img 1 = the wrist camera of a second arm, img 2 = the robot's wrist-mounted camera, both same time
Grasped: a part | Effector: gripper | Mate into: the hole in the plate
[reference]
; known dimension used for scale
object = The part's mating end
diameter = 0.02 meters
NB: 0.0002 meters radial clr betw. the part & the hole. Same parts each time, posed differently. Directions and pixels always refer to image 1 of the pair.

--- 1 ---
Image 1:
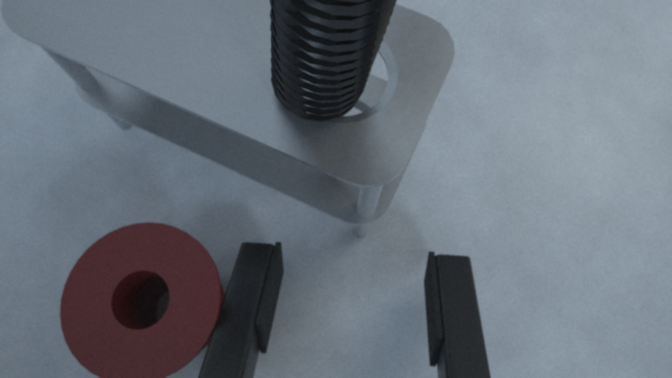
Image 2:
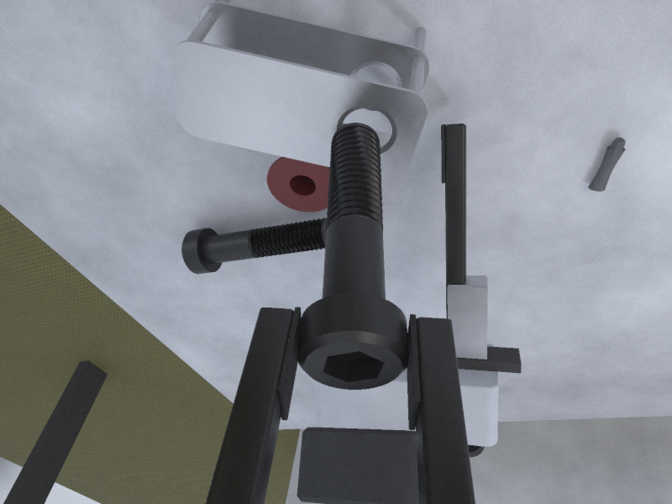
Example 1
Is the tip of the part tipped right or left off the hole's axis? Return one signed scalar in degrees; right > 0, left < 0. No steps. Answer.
-6.2

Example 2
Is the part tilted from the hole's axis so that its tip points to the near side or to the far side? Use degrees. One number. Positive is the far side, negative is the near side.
2.0

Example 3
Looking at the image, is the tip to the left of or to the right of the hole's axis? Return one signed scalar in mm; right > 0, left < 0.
-5

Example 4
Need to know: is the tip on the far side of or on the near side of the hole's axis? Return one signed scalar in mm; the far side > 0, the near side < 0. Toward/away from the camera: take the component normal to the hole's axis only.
-3

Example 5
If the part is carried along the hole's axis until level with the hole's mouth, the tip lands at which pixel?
(318, 84)

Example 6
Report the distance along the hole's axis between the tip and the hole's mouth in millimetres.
1 mm

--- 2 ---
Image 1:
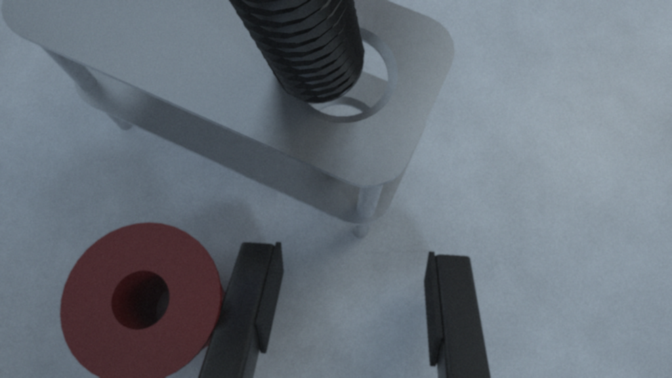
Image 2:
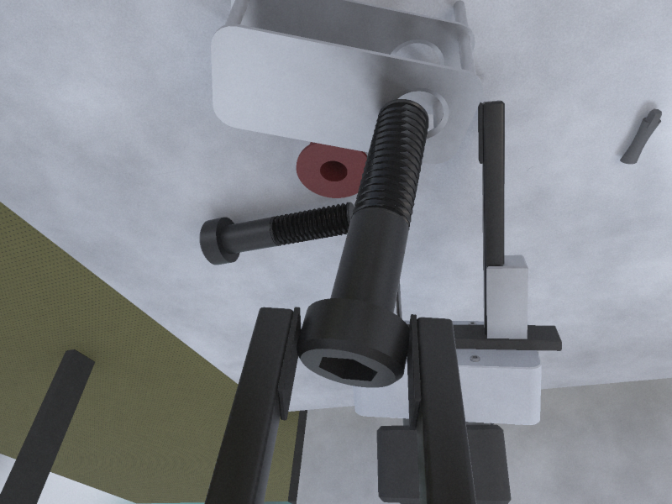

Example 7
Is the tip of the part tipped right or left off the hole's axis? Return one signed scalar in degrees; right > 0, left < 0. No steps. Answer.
9.6

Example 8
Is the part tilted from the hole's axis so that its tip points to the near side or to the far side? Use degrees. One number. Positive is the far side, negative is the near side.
3.5

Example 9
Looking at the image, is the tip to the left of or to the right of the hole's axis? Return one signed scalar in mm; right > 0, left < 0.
-5

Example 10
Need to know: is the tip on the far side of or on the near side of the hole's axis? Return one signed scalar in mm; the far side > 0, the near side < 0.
1

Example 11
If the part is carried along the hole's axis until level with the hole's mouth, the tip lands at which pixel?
(320, 67)

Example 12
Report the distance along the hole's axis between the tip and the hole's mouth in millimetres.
2 mm

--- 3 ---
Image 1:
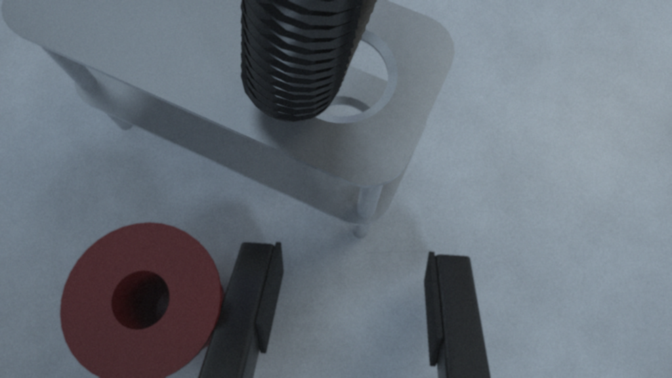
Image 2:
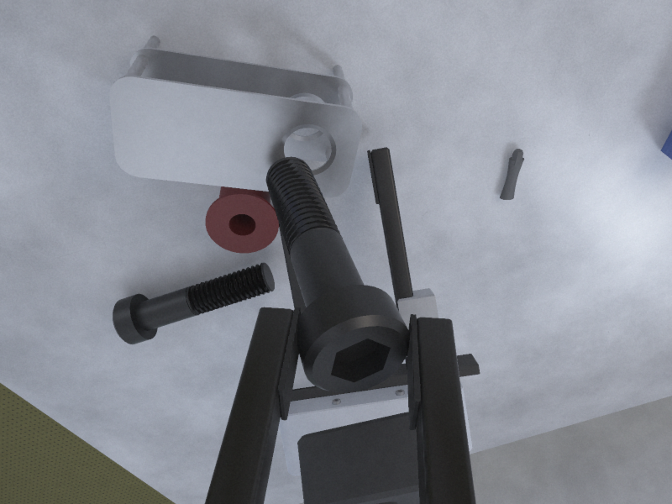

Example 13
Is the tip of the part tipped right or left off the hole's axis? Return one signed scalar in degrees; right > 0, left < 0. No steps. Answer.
-9.7

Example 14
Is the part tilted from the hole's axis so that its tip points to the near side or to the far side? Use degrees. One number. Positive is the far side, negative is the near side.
3.3

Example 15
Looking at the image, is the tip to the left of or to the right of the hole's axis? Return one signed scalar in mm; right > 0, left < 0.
-11

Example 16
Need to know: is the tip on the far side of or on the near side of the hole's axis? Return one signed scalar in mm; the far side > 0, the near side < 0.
-5

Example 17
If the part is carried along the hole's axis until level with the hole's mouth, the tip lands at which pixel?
(293, 95)

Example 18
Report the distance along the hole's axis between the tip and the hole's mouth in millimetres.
7 mm

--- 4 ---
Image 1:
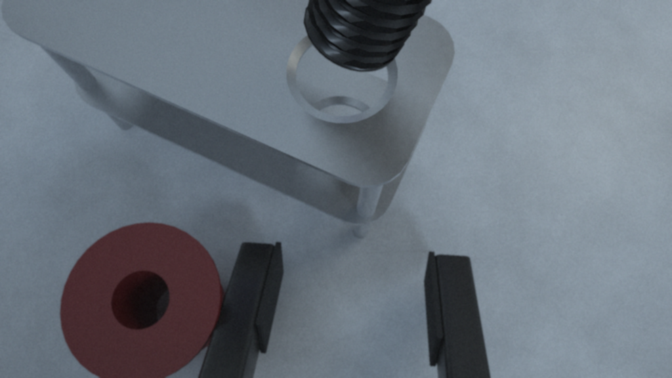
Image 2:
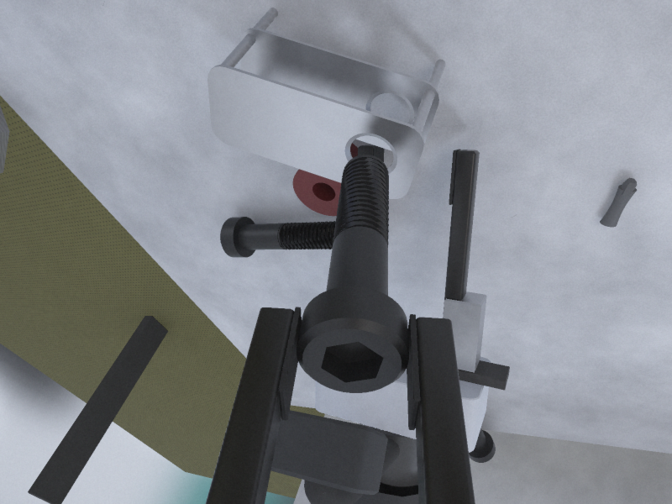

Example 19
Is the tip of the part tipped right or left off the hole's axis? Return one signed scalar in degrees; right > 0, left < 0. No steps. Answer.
-15.6

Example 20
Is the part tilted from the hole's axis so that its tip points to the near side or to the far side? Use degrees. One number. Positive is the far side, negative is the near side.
-8.6

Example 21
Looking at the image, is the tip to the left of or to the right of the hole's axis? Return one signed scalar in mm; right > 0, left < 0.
2

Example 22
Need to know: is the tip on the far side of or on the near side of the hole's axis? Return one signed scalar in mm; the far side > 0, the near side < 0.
1

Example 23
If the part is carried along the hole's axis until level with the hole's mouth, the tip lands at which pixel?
(350, 69)

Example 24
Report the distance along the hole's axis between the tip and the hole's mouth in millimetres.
14 mm

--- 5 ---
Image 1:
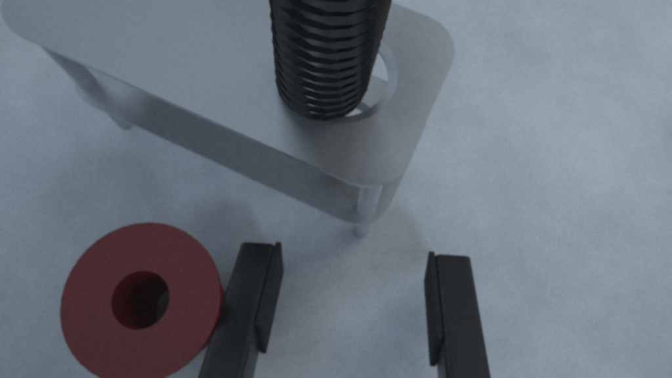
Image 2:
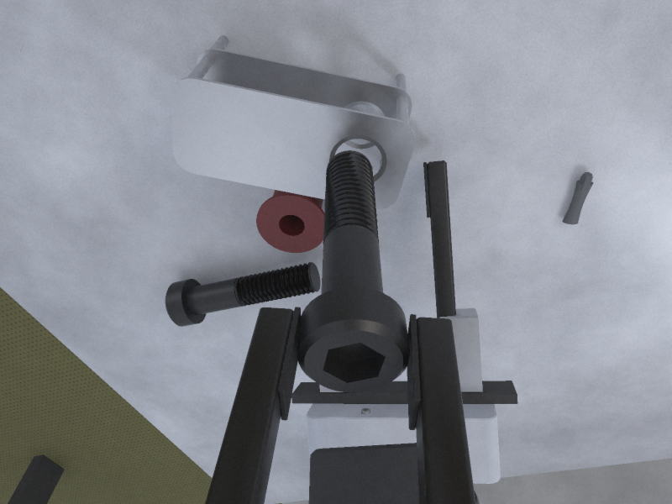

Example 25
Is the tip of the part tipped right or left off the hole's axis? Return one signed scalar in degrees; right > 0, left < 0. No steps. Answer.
-3.8

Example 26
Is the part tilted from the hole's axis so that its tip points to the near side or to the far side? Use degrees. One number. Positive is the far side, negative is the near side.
1.1

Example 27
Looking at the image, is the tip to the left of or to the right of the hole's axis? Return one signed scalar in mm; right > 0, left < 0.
-4

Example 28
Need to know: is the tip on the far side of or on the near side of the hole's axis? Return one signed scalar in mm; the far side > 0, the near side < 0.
-3

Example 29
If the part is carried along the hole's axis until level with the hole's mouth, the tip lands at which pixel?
(322, 83)

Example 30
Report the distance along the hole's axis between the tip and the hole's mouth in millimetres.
1 mm
